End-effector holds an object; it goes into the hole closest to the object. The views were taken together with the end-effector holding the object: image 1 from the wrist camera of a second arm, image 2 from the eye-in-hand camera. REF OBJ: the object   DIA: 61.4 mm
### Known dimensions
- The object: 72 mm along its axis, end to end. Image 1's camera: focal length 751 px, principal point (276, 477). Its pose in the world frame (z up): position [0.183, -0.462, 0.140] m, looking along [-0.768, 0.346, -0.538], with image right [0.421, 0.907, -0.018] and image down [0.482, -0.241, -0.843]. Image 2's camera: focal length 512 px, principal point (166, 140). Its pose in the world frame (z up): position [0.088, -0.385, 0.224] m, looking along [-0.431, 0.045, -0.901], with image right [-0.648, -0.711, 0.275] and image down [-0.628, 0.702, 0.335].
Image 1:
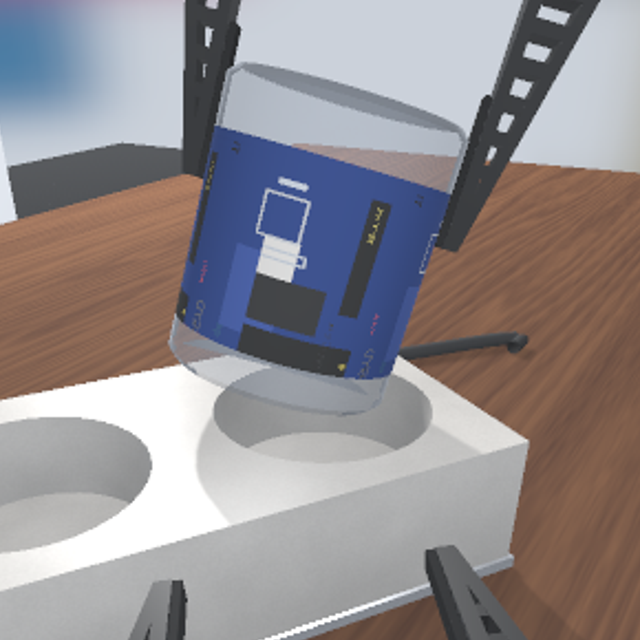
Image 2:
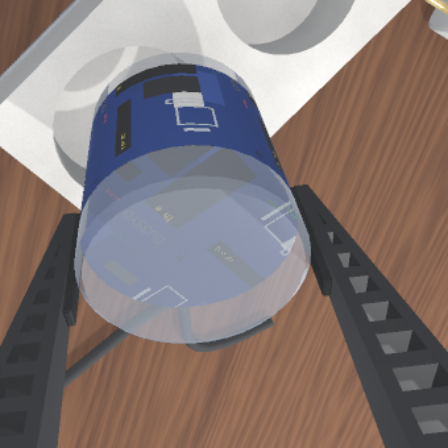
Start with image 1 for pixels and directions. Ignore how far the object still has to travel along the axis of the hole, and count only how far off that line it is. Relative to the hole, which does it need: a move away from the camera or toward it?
toward
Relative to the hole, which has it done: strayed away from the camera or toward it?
away
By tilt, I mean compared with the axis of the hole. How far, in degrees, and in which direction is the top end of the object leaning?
16° to the right
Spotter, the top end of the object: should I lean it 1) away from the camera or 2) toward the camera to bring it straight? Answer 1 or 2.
2
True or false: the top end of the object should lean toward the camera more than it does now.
True
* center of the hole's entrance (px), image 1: (322, 406)
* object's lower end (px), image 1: (275, 374)
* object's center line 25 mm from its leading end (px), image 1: (299, 287)
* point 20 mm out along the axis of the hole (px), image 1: (323, 340)
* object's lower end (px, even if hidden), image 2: (175, 126)
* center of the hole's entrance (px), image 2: (135, 127)
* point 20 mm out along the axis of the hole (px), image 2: (148, 145)
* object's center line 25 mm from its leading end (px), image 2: (180, 166)
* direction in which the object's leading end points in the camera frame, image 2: [-0.05, -0.56, 0.83]
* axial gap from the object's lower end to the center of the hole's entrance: 9.2 mm
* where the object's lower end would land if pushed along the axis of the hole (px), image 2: (168, 118)
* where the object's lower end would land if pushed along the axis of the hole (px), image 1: (275, 403)
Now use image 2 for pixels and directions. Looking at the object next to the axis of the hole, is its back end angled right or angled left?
left
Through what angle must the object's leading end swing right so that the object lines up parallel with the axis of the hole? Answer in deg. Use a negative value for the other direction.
-13
